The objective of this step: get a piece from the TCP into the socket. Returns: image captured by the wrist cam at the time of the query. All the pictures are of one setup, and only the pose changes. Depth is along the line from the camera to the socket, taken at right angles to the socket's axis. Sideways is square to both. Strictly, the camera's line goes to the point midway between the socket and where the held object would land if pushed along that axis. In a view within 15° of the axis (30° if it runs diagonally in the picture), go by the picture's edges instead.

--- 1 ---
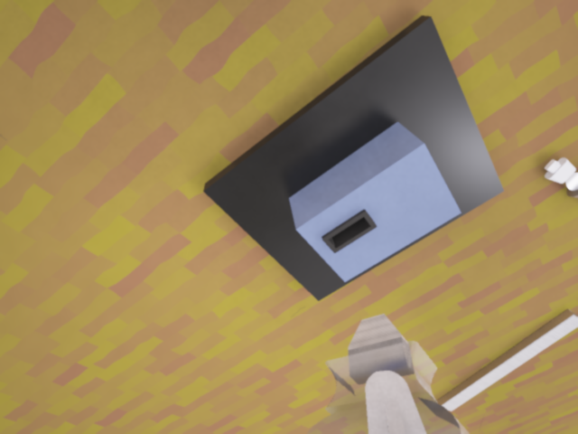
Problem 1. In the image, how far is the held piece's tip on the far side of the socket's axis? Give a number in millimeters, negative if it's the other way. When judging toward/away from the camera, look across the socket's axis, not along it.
+3.9

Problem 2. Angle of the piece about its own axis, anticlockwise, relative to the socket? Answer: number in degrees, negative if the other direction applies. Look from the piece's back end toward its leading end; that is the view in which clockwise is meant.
-2

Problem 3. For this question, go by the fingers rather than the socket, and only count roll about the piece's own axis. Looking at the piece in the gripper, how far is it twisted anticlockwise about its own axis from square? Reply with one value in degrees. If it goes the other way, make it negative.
+24

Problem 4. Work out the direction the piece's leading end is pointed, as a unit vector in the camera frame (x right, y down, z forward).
[0.08, -0.65, 0.76]

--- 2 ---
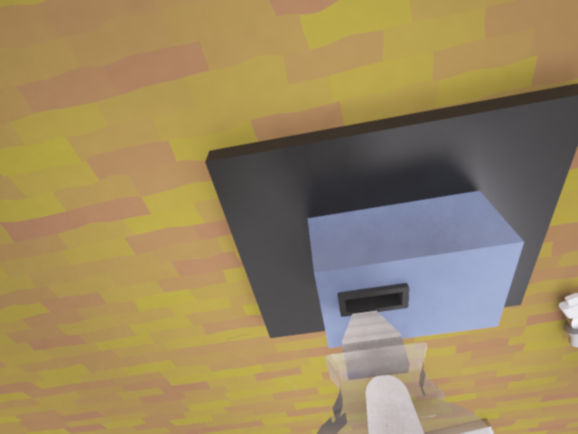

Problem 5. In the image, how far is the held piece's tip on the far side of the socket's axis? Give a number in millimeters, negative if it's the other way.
+4.9

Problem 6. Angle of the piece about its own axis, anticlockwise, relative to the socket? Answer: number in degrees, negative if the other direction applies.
0

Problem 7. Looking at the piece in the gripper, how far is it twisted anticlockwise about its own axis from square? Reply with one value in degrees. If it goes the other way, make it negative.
0

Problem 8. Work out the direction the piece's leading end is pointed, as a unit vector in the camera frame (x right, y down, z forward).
[-0.05, -0.69, 0.73]

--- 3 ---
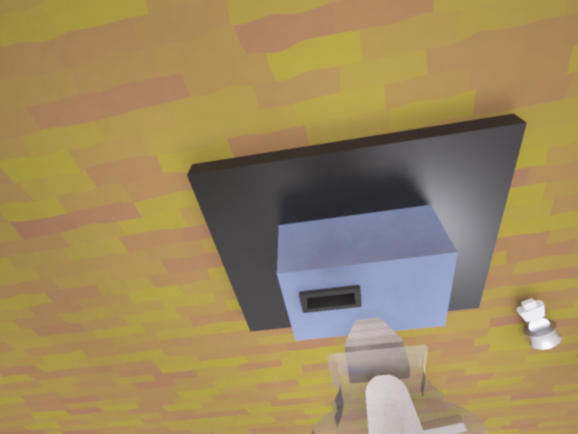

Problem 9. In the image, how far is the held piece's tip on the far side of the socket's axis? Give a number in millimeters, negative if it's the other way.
-0.3

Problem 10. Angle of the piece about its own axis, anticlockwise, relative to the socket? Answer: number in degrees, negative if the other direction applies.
+1

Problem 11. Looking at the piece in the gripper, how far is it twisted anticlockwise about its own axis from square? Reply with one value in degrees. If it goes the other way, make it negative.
0

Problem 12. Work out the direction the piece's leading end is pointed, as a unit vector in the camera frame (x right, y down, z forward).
[0.00, -0.61, 0.80]

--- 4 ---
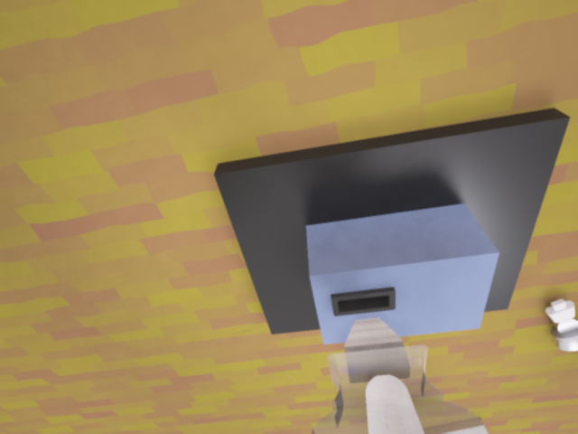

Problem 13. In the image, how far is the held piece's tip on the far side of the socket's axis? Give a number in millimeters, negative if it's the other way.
0.0

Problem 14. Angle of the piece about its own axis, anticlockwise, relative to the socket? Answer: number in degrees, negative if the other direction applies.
0

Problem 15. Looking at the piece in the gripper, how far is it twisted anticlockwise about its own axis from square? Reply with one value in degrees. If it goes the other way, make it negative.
0

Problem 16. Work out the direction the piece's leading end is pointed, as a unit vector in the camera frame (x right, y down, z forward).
[0.00, -0.61, 0.80]
